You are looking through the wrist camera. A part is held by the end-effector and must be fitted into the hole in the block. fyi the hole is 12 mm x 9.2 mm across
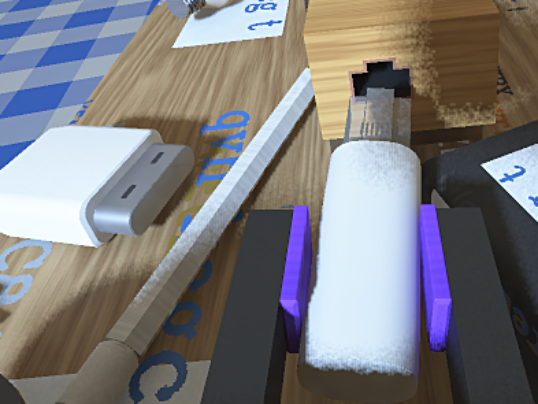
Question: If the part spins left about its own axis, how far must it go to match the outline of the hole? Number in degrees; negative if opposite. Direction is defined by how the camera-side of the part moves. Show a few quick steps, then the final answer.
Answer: Across its tip, its midline runs from (350, 107) to (410, 110)
Matched to the hole, that would run from (351, 110) to (410, 108)
So it's rolled about 6° right
Answer: 6
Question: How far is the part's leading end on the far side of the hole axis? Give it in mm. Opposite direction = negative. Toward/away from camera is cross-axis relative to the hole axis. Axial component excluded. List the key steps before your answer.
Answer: Tip at (380, 109), hole at (381, 85)
Gap along the axis ≈ 10.5 mm
Pushed straight in, it lands at (378, 81)
Its miss has a component of 3.8 px towards the camera
Scale that way ≈ 4.07 px/mm
Offset = 3.8 / 4.07 = 0.9 mm
Answer: -0.9
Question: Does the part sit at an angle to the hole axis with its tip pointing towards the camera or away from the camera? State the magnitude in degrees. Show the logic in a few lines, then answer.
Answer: Tip at (380, 109)
50 mm back along its center line: (357, 377)
If it were straight, that would be at (399, 347)
The difference has a component of 34.1 px away from the camera
At about 4.68 px/mm, that's 34.1 / 4.68 = 7.3 mm
Its rear end leans asin(7.3 / 50) = 8° that way, so its tip points towards the camera
Answer: towards, 8°
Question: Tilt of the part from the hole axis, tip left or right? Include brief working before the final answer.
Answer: Tip at (380, 109)
50 mm back along its center line: (357, 377)
If it were straight, that would be at (399, 347)
The difference has a component of 46.0 px left
At about 8.28 px/mm, that's 46.0 / 8.28 = 5.6 mm
Its rear end leans asin(5.6 / 50) = 6° that way, so its tip points right
Answer: right
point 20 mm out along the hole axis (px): (386, 142)
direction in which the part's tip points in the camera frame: [0.08, -0.68, 0.73]
